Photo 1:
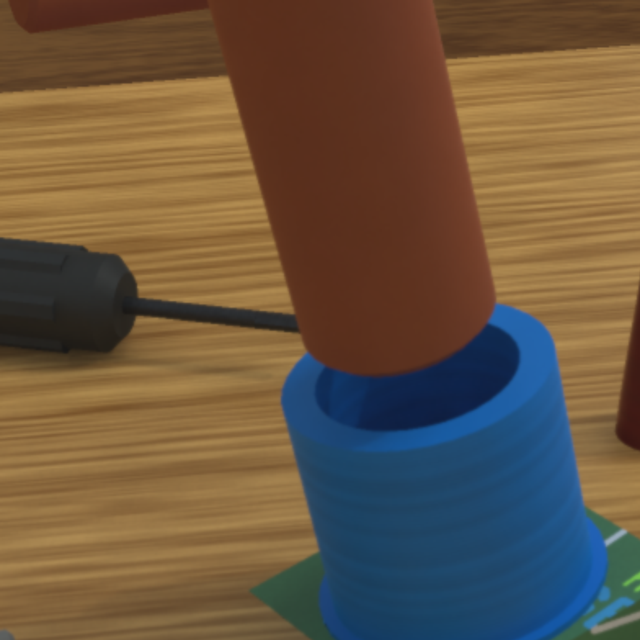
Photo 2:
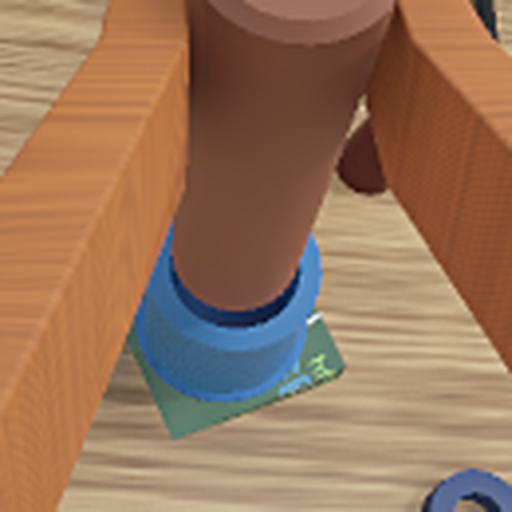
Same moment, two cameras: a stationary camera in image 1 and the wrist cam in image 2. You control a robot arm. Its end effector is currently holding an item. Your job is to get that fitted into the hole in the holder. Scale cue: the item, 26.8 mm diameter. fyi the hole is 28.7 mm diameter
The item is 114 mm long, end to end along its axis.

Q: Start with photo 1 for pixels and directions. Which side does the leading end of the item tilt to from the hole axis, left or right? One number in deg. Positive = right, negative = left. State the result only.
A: 1
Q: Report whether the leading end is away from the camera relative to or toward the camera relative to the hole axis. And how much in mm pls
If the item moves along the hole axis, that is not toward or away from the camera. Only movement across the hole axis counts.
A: 0 mm
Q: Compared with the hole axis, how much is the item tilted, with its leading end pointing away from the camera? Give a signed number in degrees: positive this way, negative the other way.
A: 4
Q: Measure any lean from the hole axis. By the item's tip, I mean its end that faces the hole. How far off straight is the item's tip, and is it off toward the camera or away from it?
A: 4°, away from the camera
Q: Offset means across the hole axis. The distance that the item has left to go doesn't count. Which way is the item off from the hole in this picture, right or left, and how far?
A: Left, 1 mm
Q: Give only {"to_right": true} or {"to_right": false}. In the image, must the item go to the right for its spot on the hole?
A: {"to_right": true}
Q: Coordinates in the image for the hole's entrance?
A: (416, 372)
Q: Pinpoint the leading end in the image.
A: (400, 326)
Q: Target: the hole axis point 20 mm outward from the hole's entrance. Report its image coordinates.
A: (388, 245)
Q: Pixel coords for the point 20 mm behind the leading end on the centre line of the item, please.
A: (369, 201)
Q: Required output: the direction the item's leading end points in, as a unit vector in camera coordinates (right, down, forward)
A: [0.25, 0.75, 0.61]
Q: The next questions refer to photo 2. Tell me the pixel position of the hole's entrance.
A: (235, 266)
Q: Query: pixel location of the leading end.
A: (235, 252)
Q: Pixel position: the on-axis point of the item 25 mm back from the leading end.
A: (244, 210)
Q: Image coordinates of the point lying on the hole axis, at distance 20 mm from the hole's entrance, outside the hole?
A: (244, 229)
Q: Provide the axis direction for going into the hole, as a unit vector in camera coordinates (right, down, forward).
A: [-0.03, 0.55, 0.84]
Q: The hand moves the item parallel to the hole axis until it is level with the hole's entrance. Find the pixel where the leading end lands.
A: (231, 266)
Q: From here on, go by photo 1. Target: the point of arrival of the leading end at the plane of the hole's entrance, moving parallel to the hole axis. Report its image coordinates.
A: (411, 373)
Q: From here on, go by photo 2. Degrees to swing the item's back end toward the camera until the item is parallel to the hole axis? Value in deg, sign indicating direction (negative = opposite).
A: -4
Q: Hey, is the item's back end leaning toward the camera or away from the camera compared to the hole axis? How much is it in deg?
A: toward, 4°
